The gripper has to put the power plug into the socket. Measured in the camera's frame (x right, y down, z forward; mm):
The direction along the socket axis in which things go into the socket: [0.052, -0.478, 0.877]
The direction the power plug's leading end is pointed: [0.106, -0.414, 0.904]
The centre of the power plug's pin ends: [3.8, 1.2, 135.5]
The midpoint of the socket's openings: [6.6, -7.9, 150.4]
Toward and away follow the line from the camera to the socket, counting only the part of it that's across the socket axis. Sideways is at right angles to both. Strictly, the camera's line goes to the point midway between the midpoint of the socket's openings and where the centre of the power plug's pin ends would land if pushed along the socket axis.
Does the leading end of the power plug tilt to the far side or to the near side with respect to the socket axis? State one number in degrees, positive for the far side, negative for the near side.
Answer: +4
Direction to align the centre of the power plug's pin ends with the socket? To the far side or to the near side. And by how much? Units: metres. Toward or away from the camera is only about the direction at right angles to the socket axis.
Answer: 0.0009 m to the near side
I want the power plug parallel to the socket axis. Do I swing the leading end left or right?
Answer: Left
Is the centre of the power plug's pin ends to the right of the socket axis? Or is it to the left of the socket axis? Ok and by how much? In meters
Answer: 0.0018 m left
